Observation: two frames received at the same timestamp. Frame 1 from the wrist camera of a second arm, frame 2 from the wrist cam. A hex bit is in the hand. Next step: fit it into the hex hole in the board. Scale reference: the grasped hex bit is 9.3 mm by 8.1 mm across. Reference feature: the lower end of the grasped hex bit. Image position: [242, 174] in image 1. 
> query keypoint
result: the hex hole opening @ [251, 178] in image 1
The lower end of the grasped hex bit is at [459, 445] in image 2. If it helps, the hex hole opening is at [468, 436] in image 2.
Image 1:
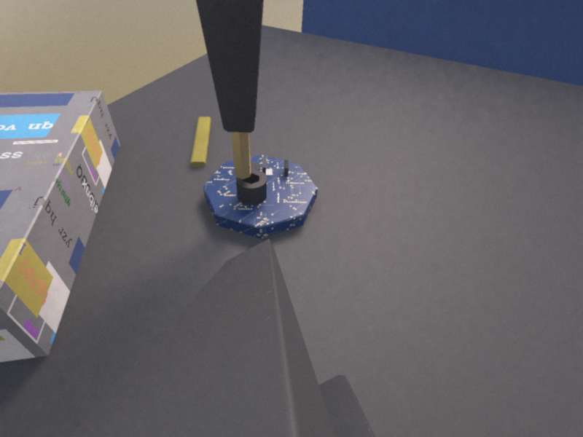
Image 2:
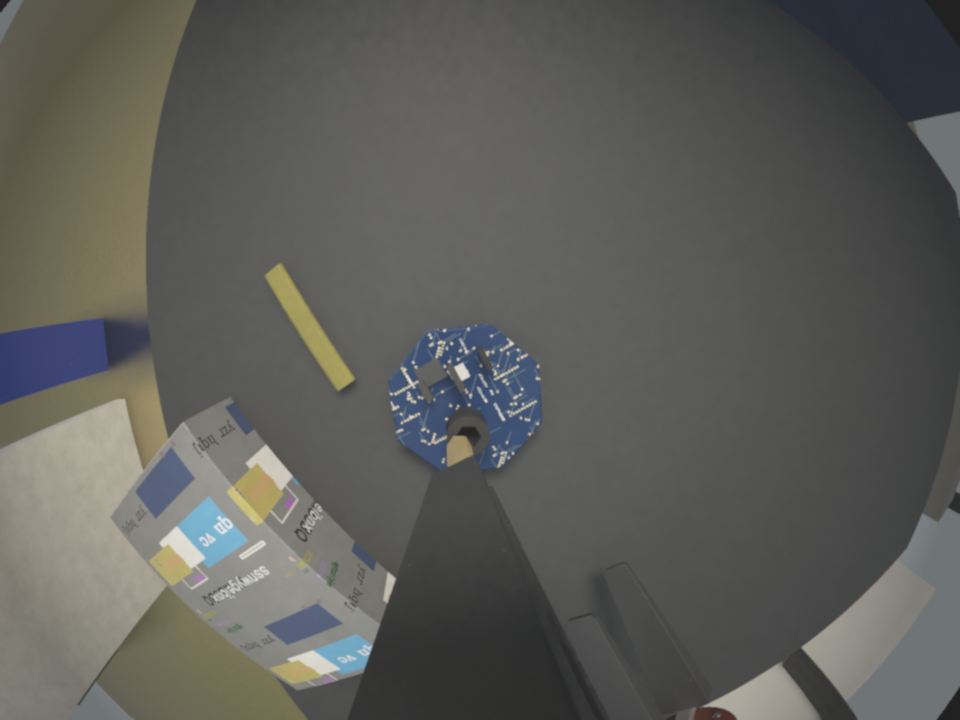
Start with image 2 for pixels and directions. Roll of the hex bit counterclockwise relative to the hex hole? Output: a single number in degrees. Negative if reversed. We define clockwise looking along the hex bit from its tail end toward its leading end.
-1

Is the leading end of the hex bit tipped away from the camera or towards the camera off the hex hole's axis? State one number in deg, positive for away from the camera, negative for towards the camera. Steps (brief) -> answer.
If it were straight, the hex bit would be seen about 23° from end-on
It's seen about 23° from end-on
Its tail end leans 23 - 23 = 0°
So: 0

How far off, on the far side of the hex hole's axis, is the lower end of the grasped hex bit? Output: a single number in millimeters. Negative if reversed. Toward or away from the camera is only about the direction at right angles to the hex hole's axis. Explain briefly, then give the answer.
Image 2: leading end at [459, 445], hex hole at [468, 436]
Image 1: leading end at [242, 174], hex hole at [251, 178]
Let g be the gap along the axis, d the offset away from image 2's camera, and s the offset to the right in image 2
s ≈ -4.0 mm
In image 2 it looks 2.6 mm out along the axis: 0.37 g + 0.93 d + 0.04 s = 2.6
In image 1 it looks 2.2 mm out along the axis: 0.79 g - 0.56 d - 0.25 s = 2.2
Solving: g = 2.8 mm, d = 1.8 mm
So: 1.8
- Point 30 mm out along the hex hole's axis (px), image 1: [249, 129]
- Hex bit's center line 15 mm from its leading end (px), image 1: [241, 150]
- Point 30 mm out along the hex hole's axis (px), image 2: [475, 472]
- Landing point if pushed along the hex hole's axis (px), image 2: [458, 442]
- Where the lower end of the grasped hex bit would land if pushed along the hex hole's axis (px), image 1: [243, 178]
